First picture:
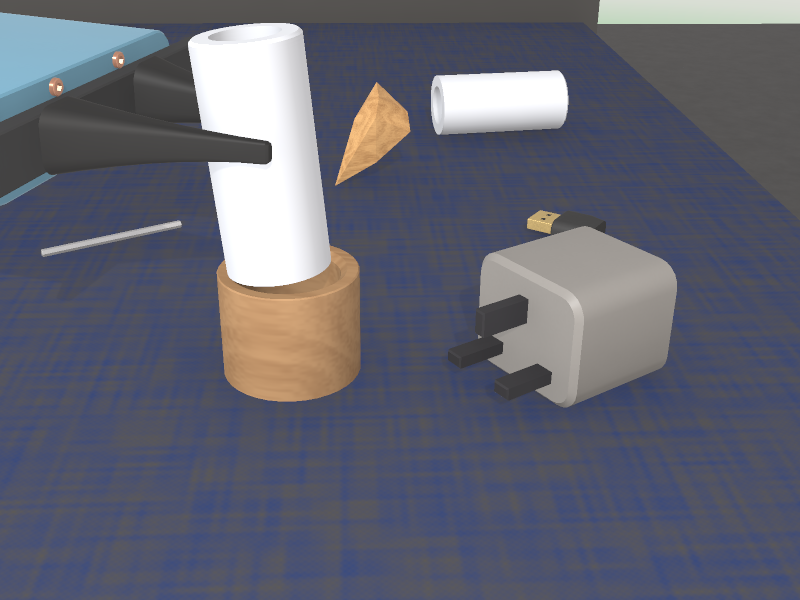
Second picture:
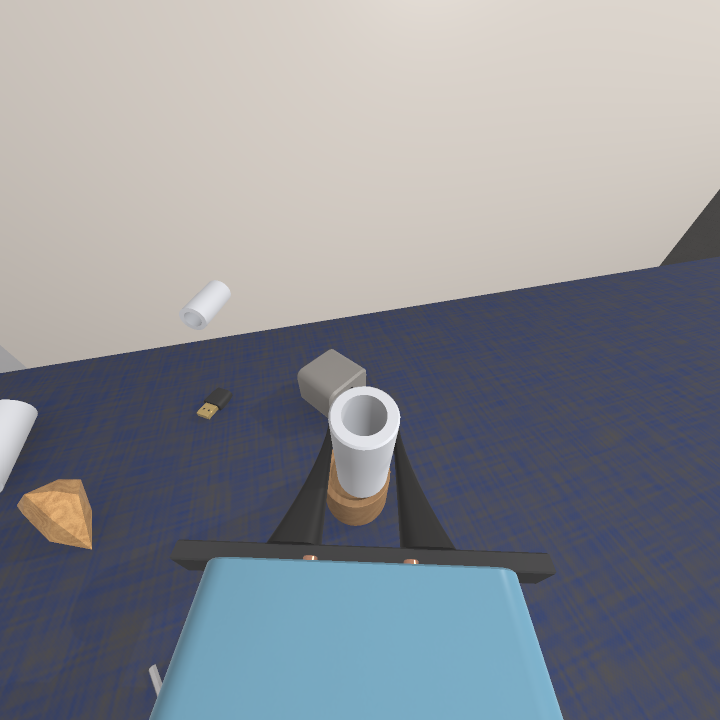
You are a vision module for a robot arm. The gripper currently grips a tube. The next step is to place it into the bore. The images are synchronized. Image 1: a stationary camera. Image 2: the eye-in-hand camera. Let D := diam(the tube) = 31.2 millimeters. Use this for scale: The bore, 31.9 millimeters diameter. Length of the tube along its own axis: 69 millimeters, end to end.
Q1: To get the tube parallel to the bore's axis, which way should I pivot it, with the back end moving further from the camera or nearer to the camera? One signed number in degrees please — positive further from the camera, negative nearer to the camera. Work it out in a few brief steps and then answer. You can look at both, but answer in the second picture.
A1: If it were straight, the tube would be seen about 25° from end-on
It's seen about 19° from end-on
Its back end leans 25 - 19 = 6° nearer to the camera, so its leading end points further from the camera
=> 6

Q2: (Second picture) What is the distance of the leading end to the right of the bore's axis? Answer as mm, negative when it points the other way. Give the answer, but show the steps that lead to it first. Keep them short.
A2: Leading end at (362, 470), bore at (355, 470)
Gap along the axis ≈ 2.7 mm
Pushed straight in, it lands at (362, 472)
Its miss has a component of 6.3 px to the right
Scale that way ≈ 1.59 px/mm
Offset = 6.3 / 1.59 = 4.0 mm
=> 4.0

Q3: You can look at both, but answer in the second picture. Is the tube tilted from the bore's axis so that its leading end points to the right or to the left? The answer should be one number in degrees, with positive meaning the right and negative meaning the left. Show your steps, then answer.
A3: Leading end at (362, 470)
50 mm back along its center line: (363, 433)
If it were straight, that would be at (363, 425)
The difference has a component of 0.1 px to the right
At about 2.04 px/mm, that's 0.1 / 2.04 = 0.0 mm
Its back end leans asin(0.0 / 50) = 0° that way
=> 0

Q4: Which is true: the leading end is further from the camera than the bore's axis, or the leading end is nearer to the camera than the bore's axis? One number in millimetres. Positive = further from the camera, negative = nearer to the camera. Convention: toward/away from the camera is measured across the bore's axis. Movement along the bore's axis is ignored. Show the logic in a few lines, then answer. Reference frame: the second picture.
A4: The second picture: leading end at (362, 470), bore at (355, 470)
The first picture: leading end at (279, 264), bore at (288, 268)
Let g be the gap along the axis, d the offset away from the second picture's camera, and s the offset to the right in the second picture
s ≈ 4.0 mm
In the second picture it looks -0.2 mm out along the axis: 0.42 g + 0.91 d - 0.02 s = -0.2
In the first picture it looks 1.1 mm out along the axis: 0.91 g - 0.14 d - 0.39 s = 1.1
Solving: g = 2.7 mm, d = -1.4 mm
=> -1.4
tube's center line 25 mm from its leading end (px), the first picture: (267, 185)
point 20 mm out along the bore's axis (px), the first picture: (285, 206)
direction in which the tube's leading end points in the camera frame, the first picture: [0.09, 0.90, 0.42]
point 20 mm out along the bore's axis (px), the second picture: (355, 454)
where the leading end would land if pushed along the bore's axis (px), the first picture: (279, 273)
